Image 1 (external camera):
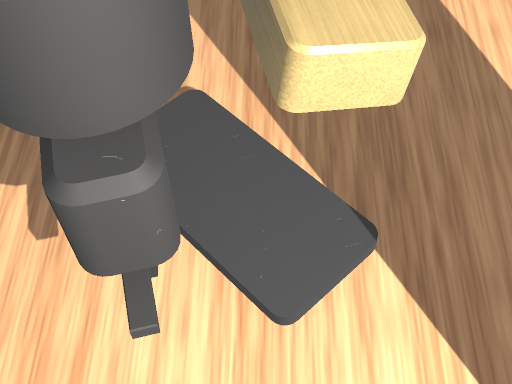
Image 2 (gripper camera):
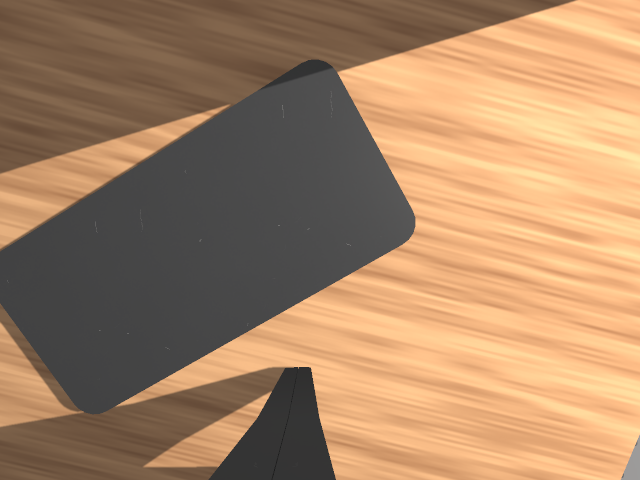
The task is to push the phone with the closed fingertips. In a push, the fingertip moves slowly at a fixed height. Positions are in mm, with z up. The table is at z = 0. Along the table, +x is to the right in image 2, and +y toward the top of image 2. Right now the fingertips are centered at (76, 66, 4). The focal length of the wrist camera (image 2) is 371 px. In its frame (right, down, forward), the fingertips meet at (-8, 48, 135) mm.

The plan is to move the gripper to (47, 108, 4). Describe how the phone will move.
It slides along with almost no turn.
